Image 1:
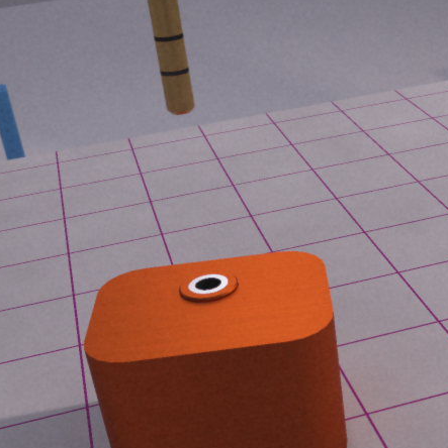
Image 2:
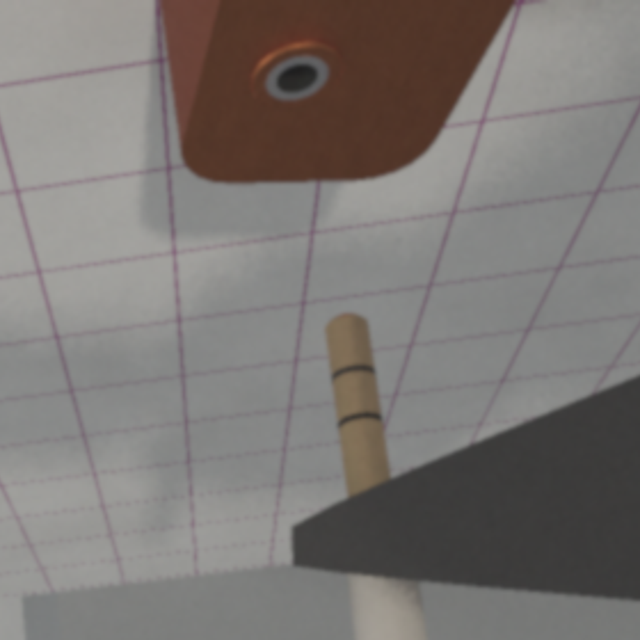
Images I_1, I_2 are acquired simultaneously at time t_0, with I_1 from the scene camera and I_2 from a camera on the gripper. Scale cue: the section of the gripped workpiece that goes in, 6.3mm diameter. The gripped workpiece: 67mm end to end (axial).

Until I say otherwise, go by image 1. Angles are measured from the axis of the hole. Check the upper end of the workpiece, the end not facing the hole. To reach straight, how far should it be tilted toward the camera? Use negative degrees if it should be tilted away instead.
2.2°
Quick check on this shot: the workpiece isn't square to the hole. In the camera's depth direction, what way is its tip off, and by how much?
Toward the camera, 2.2°
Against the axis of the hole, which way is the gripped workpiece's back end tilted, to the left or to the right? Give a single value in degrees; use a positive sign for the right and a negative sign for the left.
0.5
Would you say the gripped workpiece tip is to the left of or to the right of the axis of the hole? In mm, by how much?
1 mm right
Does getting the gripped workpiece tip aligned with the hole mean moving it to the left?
Yes
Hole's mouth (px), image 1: [208, 284]
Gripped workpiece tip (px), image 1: [181, 112]
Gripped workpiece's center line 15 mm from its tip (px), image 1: [170, 45]
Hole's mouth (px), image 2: [297, 78]
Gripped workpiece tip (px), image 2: [345, 320]
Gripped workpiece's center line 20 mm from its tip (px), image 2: [363, 444]
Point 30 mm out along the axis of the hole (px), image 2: [326, 238]
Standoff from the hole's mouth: 45 mm
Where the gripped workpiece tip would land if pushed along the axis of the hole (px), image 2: [300, 73]
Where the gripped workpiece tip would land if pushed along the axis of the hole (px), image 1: [212, 283]
